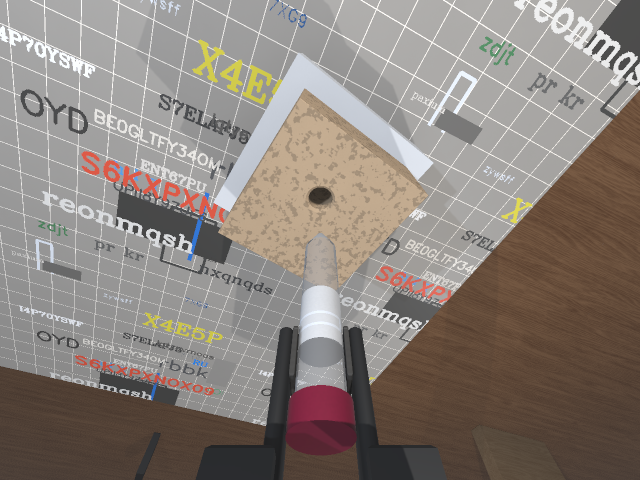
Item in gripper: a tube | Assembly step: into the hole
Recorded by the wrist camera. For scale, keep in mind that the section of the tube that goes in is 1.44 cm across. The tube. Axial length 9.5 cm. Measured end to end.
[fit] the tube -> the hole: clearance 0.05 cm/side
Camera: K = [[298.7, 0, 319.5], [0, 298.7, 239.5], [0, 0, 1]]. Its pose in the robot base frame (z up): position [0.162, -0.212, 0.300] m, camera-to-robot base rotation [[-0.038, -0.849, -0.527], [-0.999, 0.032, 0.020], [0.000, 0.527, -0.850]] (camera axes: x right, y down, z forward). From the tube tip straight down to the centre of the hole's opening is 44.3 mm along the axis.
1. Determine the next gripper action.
It's lined up and straight, so slide it straight in.
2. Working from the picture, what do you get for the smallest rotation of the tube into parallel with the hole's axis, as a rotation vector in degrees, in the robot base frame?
[0, 0, 0]
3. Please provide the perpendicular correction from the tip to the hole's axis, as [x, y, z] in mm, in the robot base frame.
[0.3, 0.0, 0.0]
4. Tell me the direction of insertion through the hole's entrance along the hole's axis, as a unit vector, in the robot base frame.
[0.00, 0.00, -1.00]
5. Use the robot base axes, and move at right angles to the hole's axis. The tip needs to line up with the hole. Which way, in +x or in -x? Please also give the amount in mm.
+x, 0.3 mm
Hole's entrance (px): (320, 199)
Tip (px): (320, 236)
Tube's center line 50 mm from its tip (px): (320, 306)
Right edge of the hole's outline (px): (332, 199)
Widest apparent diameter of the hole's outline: 24 px
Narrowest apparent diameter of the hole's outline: 22 px
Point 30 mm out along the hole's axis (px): (320, 222)
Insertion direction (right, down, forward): [0.00, -0.53, 0.85]
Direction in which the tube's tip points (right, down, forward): [0.00, -0.53, 0.85]
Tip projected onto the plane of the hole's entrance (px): (320, 200)
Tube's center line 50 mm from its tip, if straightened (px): (320, 306)
